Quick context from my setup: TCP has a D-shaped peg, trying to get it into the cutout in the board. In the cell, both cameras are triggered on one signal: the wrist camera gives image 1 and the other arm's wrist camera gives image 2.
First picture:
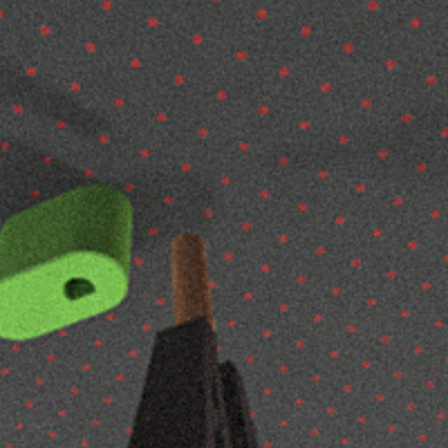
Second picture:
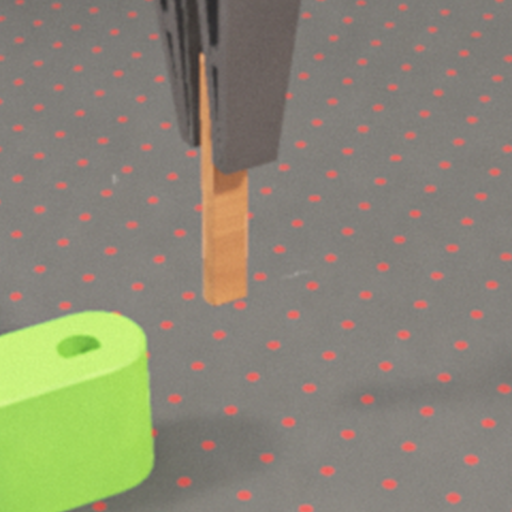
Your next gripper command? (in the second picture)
Swing the D-shaped peg's tail end 2.2° further from the camera, pivoting on its leading end. Shift the D-shaped peg 31 mm to the left and 15 mm nearer to the camera. Then guide it straight in.
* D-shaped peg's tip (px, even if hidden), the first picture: [187, 244]
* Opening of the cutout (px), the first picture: [79, 290]
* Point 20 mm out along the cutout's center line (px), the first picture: [69, 348]
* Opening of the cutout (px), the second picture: [78, 347]
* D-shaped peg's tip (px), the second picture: [225, 297]
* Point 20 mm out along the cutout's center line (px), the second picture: [70, 263]
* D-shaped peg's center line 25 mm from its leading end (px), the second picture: [224, 194]
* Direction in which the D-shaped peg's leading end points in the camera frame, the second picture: [0.06, 0.73, 0.68]
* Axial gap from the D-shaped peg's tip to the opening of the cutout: 0 mm
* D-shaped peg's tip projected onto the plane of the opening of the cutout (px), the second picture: [225, 298]
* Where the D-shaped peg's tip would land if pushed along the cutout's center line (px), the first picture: [187, 243]
